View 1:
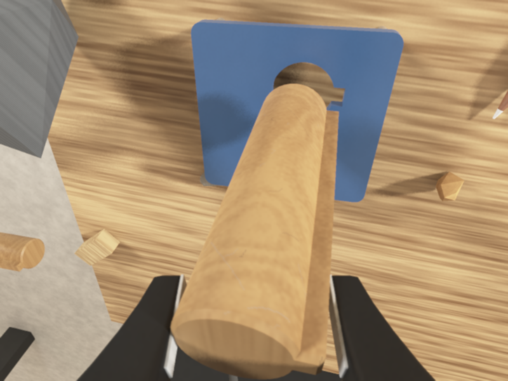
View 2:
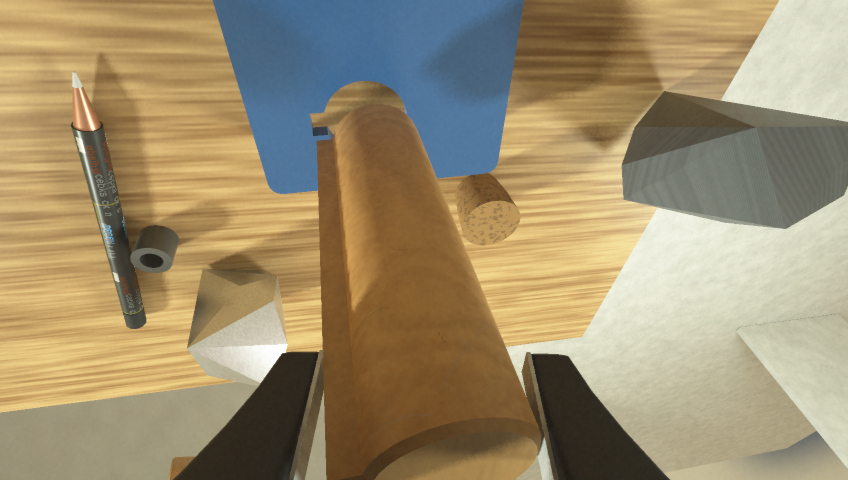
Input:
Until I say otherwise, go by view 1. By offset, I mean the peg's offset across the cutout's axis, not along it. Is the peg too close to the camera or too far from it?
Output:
Too far
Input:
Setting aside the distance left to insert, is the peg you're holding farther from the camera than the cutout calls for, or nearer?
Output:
Farther
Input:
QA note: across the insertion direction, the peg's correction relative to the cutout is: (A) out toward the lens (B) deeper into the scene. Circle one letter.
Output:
A
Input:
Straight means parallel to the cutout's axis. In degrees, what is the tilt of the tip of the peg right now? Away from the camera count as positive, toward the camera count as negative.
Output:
-4.1°
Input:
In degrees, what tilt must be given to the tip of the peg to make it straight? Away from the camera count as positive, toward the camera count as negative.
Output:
+4.1°
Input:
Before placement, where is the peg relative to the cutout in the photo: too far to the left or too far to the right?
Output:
It's too far to the left.
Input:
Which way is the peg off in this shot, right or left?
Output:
It's off to the left.
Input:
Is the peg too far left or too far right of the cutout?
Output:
left
